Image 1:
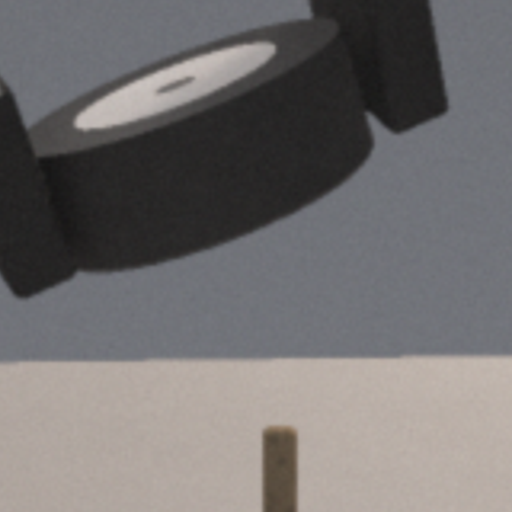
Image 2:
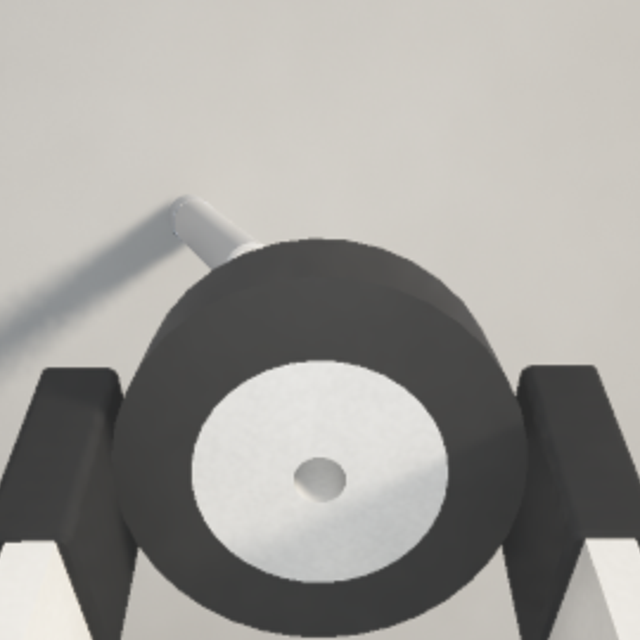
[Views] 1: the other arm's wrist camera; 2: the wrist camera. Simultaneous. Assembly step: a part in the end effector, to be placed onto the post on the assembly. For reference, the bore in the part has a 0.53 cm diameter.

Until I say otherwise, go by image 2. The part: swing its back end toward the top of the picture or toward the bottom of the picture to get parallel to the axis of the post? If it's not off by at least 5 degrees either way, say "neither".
neither

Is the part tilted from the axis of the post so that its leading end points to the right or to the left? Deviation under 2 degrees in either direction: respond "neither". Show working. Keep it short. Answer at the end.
Leading end at [319, 417]
10 mm back along its center line: [319, 459]
If it were straight, that would be at [352, 454]
The difference has a component of 31.3 px to the left
At about 8.95 px/mm, that's 31.3 / 8.95 = 3.5 mm
Its back end leans asin(3.5 / 10) = 20° that way, so its leading end points to the right
Answer: Right

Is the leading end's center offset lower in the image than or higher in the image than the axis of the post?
Lower
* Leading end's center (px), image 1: [216, 203]
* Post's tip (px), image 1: [279, 428]
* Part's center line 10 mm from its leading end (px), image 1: [187, 122]
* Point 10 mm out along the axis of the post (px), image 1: [279, 350]
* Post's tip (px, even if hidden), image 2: [306, 319]
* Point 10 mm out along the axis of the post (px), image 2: [331, 340]
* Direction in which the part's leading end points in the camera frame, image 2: [0.00, -0.50, 0.87]
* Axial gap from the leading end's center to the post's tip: 28.4 mm
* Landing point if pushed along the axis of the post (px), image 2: [250, 340]
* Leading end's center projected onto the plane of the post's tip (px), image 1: [220, 435]

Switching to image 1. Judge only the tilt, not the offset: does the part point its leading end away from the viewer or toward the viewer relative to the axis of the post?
Away
